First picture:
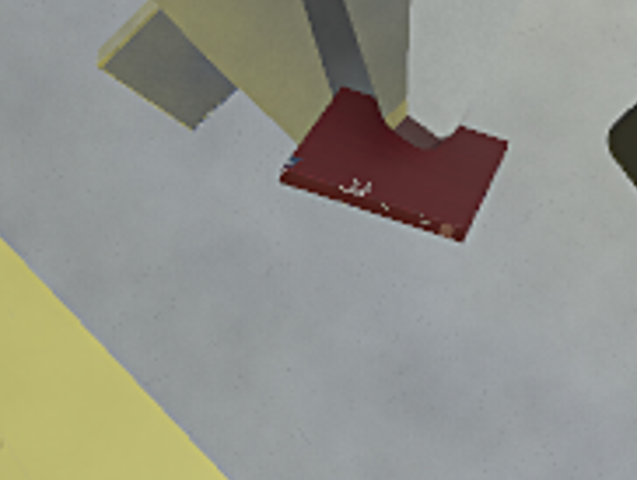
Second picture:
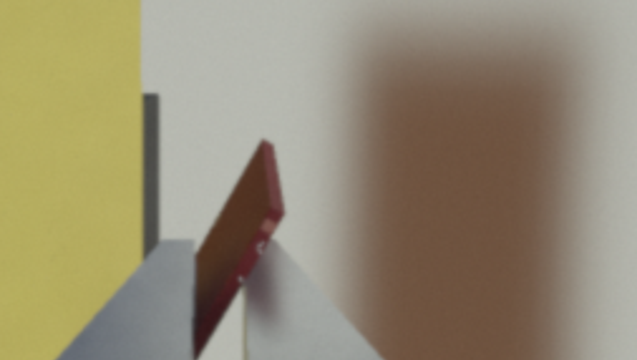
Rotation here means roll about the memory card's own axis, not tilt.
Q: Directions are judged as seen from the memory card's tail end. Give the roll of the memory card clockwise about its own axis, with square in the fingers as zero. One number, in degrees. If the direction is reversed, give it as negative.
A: +28
